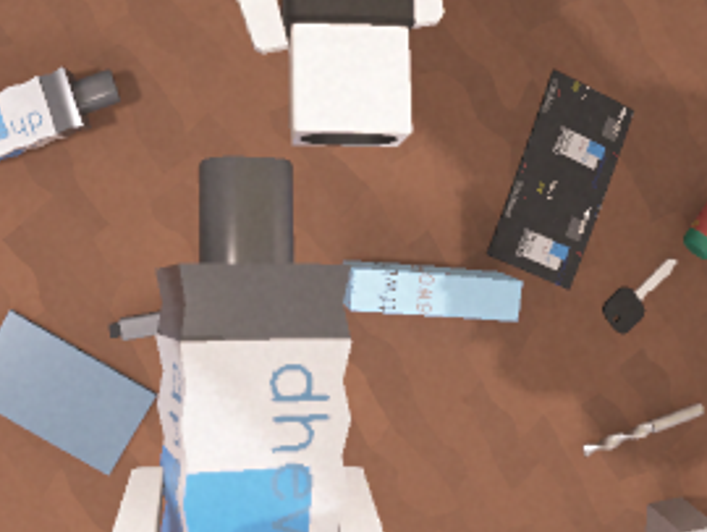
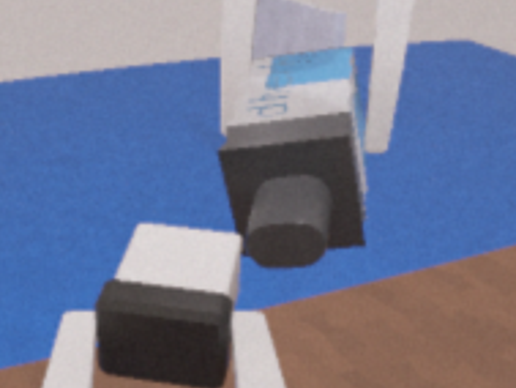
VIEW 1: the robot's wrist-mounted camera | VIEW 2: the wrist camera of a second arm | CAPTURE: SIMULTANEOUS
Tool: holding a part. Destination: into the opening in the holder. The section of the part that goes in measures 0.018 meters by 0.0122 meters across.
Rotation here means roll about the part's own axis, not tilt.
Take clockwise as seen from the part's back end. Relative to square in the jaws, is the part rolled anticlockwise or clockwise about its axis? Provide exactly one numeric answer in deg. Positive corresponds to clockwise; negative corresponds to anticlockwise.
14.2
